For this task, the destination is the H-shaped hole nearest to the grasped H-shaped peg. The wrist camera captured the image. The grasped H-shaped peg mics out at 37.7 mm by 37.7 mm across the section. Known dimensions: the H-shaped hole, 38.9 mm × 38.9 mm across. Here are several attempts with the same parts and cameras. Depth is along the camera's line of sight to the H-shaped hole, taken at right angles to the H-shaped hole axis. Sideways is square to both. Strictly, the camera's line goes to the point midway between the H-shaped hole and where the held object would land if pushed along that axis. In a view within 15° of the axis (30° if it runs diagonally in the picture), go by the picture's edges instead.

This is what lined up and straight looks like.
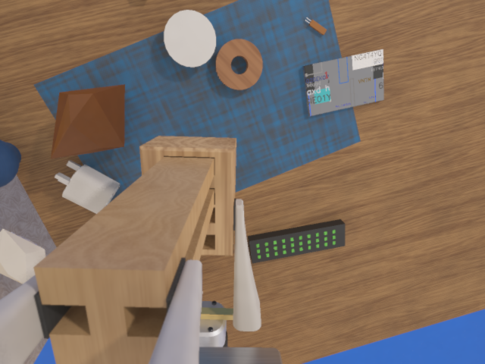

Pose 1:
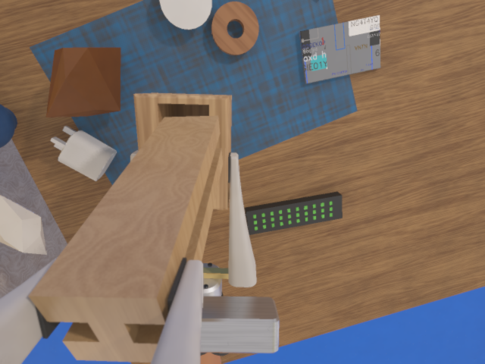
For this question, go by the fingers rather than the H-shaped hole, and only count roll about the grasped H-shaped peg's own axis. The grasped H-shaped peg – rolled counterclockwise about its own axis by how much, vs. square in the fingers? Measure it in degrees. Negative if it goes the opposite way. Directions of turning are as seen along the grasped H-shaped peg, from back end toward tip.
4
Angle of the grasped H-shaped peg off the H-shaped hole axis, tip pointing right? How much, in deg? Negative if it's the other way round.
3
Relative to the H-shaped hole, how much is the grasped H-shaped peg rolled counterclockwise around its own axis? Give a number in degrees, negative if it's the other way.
4
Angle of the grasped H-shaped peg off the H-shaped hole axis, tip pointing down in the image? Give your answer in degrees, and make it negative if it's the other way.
-16
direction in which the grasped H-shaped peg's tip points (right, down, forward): [0.05, -0.56, 0.83]
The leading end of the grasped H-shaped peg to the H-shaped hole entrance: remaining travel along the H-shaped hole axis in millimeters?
Can't tell exactly when looking along the axis: about 6 to 30 mm. A side view would help.

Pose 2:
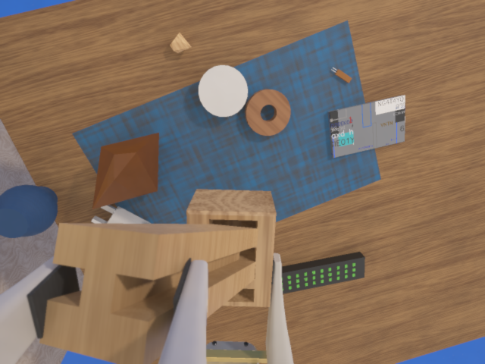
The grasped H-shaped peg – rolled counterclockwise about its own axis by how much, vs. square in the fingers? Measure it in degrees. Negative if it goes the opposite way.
-4
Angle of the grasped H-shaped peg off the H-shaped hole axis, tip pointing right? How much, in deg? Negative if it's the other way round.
17
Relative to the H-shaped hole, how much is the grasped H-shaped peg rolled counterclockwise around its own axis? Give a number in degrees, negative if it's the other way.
0
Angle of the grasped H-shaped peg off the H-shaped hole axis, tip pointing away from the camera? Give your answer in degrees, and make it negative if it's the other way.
25
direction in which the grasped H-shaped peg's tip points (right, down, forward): [0.26, 0.14, 0.95]
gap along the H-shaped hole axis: 14.7 mm

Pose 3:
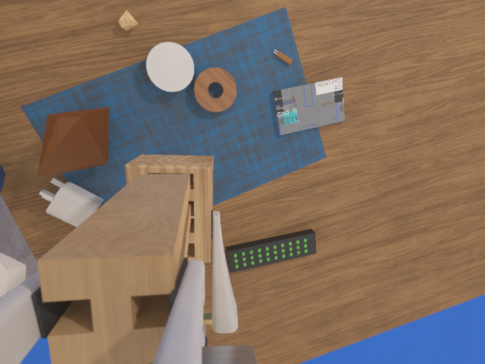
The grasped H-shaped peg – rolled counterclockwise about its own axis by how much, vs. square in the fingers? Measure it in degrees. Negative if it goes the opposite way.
0
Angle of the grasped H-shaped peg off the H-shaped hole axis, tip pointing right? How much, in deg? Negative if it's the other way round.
-2
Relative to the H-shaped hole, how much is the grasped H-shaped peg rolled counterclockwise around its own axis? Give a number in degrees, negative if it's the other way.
0
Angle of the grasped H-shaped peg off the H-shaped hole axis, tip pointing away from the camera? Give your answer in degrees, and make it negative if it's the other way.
5
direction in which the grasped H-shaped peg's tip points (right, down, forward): [-0.14, -0.20, 0.97]
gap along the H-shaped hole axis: 23.8 mm

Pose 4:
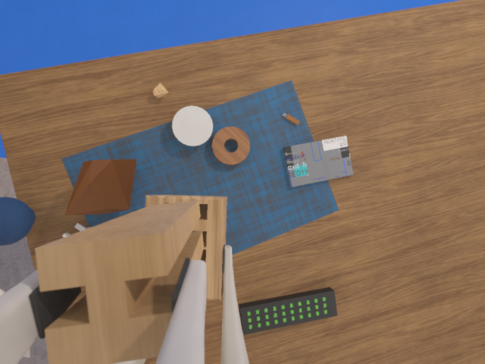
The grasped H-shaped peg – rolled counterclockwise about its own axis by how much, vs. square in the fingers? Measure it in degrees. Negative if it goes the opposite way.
8
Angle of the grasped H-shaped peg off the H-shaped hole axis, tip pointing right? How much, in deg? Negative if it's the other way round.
-4
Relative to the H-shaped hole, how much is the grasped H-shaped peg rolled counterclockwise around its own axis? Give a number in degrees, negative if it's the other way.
8
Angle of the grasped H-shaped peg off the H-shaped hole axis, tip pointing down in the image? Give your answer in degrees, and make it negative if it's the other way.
-2
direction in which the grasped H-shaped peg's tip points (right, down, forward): [-0.07, -0.01, 1.00]
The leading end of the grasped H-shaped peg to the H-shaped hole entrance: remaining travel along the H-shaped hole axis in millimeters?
Can't tell exactly when looking along the axis: about 20 to 48 mm. A side view would help.

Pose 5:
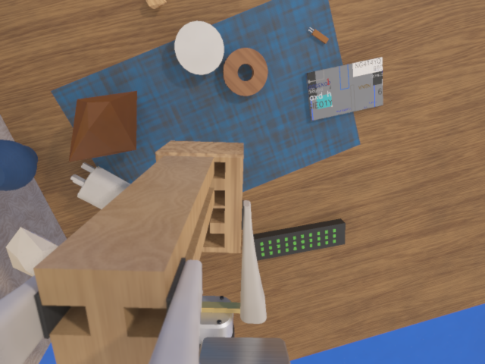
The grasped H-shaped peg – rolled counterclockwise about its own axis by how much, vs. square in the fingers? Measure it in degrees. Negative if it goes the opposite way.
0
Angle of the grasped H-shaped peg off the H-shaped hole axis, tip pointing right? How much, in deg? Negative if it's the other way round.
0
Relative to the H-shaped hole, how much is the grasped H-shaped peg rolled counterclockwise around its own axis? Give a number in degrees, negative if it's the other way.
0
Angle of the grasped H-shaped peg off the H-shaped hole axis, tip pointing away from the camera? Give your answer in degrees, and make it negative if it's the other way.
0
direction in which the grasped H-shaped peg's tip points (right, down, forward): [0.01, -0.32, 0.95]
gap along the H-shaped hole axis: 16.8 mm
